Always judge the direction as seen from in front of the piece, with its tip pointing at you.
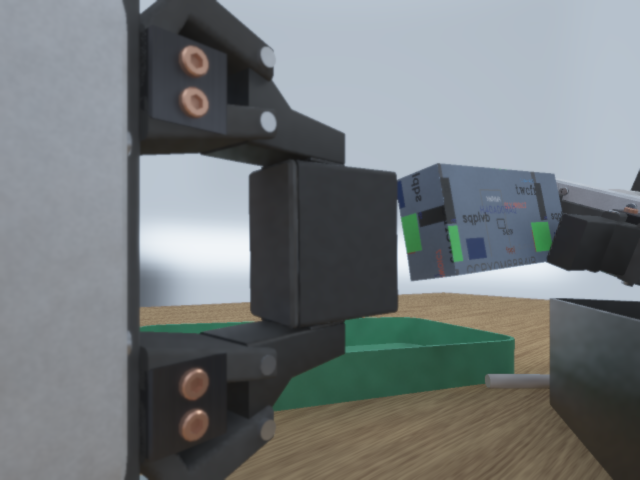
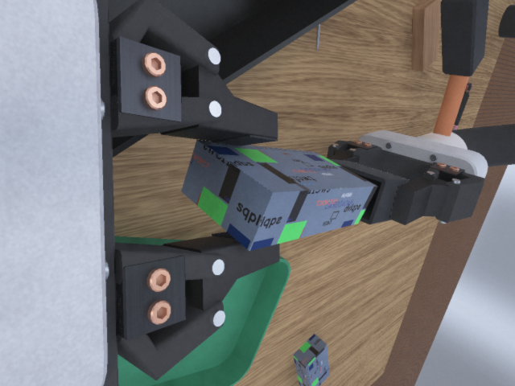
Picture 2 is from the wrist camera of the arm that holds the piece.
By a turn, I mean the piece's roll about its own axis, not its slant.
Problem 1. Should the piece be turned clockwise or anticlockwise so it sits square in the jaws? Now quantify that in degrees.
29° clockwise

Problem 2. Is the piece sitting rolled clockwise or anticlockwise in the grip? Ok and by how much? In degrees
29° anticlockwise
